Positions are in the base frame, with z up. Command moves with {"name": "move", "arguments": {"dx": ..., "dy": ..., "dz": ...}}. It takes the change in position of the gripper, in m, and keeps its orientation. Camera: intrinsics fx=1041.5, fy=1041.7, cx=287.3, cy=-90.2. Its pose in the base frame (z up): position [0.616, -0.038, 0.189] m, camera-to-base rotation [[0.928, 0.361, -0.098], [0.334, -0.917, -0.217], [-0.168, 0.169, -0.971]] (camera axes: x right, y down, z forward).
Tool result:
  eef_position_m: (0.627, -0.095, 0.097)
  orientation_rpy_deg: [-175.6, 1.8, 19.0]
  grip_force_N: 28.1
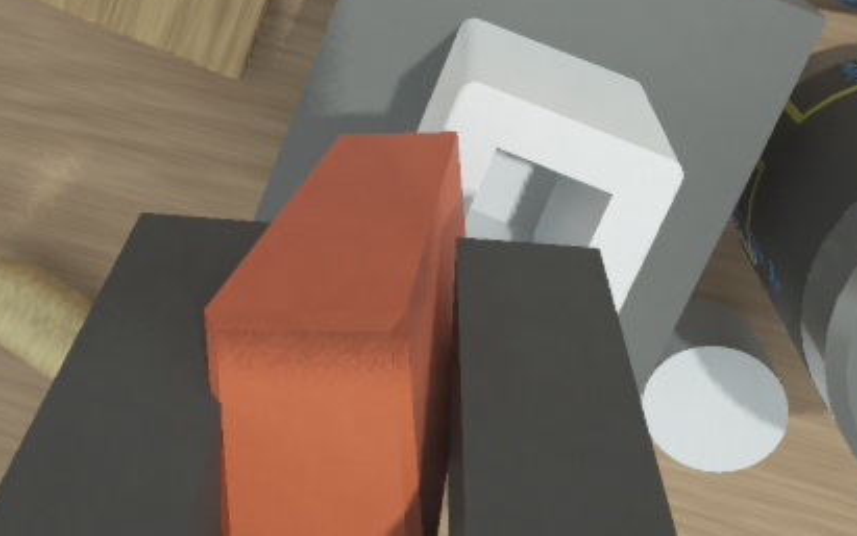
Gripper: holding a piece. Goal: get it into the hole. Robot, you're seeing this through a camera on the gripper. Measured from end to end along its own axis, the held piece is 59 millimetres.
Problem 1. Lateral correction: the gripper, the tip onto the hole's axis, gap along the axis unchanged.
{"name": "move", "arguments": {"dx": 0.015, "dy": 0.001, "dz": 0.000}}
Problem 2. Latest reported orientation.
[-175.6, 1.8, 19.0]
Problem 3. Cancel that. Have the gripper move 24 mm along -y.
{"name": "move", "arguments": {"dx": 0.000, "dy": -0.024, "dz": 0.000}}
